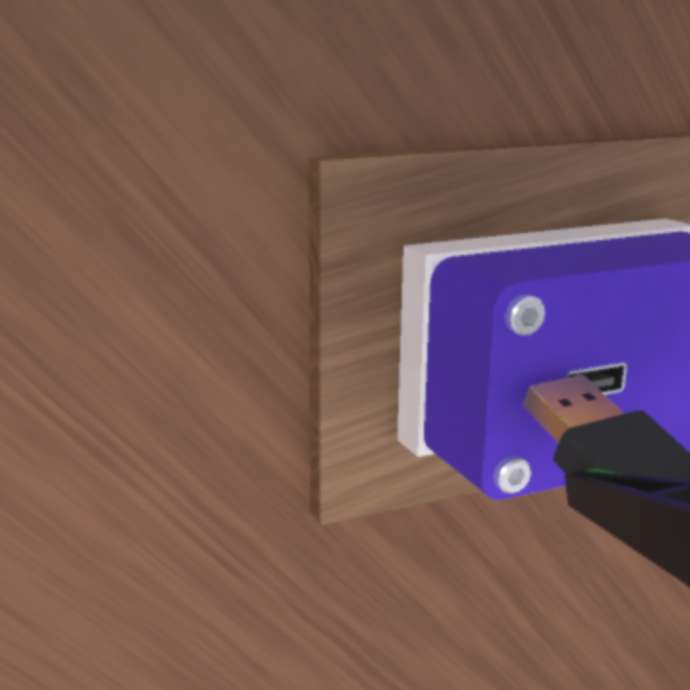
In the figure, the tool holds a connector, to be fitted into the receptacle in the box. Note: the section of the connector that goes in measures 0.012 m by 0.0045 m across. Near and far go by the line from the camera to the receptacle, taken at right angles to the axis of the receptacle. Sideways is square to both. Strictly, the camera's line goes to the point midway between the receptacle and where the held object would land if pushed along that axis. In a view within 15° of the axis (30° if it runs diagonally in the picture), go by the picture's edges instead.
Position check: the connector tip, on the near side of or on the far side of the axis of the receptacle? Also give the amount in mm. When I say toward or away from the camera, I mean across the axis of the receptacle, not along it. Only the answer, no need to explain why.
Near side, 9 mm

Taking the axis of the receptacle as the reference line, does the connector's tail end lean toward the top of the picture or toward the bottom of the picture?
Down

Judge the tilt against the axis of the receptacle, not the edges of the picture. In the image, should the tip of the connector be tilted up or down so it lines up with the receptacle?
down

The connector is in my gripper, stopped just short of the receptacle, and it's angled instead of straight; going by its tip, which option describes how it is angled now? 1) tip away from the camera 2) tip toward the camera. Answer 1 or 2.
2

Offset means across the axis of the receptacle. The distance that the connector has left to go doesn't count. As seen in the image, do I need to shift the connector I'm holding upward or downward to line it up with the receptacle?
upward
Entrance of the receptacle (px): [595, 381]
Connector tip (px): [552, 389]
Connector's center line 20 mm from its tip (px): [630, 466]
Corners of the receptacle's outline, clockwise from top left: [568, 374], [624, 364], [621, 389], [566, 398]
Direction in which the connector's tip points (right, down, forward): [-0.41, -0.60, 0.69]
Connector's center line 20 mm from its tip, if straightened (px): [632, 432]
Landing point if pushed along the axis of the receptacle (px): [547, 386]
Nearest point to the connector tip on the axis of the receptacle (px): [600, 384]
